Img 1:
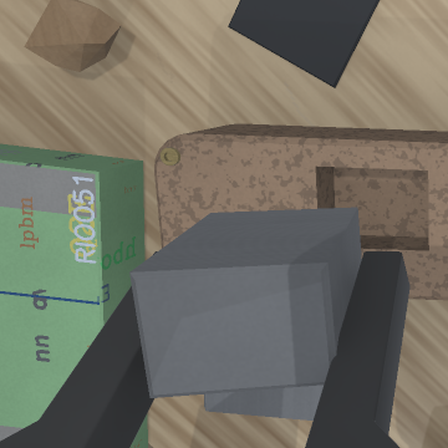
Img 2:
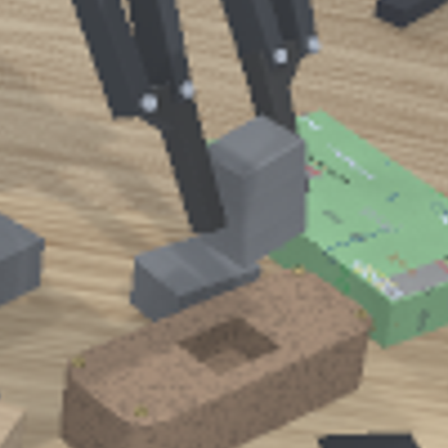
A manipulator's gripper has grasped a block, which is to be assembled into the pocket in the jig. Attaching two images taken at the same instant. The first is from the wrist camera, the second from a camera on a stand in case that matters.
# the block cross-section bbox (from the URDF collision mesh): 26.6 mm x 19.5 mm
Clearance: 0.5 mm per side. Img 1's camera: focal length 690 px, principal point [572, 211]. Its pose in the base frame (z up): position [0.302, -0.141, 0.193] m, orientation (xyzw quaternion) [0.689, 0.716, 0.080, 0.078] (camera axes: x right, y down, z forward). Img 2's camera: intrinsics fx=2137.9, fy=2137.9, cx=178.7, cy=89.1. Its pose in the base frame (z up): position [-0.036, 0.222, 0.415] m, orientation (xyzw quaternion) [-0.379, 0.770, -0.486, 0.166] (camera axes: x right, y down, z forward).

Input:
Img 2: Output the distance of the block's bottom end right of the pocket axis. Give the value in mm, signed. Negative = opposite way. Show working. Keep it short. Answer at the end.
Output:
Leading end at [253, 238], pocket at [228, 345]
Gap along the axis ≈ 37.7 mm
Pushed straight in, it lands at [238, 337]
Its miss has a component of 8.1 px right
Scale that way ≈ 3.16 px/mm
Offset = 8.1 / 3.16 = 2.6 mm
=> 2.6
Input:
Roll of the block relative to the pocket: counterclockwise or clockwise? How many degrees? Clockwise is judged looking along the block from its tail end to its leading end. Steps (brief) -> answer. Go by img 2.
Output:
Across its leading end, its midline runs from [224, 255] to [281, 220]
Matched to the pocket, that would run from [223, 255] to [282, 221]
So it's rolled about 2° counterclockwise
=> 2° counterclockwise
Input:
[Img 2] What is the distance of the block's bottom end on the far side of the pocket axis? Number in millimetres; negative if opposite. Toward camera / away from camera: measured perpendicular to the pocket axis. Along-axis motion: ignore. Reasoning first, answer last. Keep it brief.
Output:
Img 2: leading end at [253, 238], pocket at [228, 345]
Img 1: leading end at [291, 257], pocket at [373, 209]
Let g be the gap along the axis, d the offset away from img 2's camera, and s the offset to the right in img 2
s ≈ 2.6 mm
In img 2 it looks 33.7 mm out along the axis: 0.82 g + 0.57 d = 33.7
In img 1 it looks 17.8 mm out along the axis: 0.35 g + 0.94 d + 0.05 s = 17.8
Solving: g = 37.8 mm, d = 4.7 mm
=> 4.7
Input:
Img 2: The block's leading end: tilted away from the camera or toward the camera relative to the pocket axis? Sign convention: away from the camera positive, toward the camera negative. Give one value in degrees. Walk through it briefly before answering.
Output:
If it were straight, the block would be seen about 58° from end-on
It's seen about 52° from end-on
Its tail end leans 58 - 52 = 6° toward the camera, so its leading end points away from the camera
=> 6
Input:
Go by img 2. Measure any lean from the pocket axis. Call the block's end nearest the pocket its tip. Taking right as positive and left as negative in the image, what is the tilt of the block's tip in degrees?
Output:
7°
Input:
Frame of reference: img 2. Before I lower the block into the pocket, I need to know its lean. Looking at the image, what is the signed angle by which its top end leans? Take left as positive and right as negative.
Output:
7°
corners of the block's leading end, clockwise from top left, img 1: [218, 216], [353, 211], [360, 295], [229, 303]
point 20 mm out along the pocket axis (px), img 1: [347, 229]
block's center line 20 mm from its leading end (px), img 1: [265, 293]
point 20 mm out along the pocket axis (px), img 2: [236, 292]
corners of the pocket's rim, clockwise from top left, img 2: [174, 342], [238, 315], [282, 347], [218, 375]
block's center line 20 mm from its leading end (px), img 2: [252, 186]
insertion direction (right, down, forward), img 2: [-0.11, 0.87, 0.47]
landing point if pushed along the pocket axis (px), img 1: [351, 213]
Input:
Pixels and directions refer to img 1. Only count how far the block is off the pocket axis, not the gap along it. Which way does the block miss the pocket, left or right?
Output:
left
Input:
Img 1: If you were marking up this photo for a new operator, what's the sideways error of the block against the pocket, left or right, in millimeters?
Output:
Left, 5.3 mm
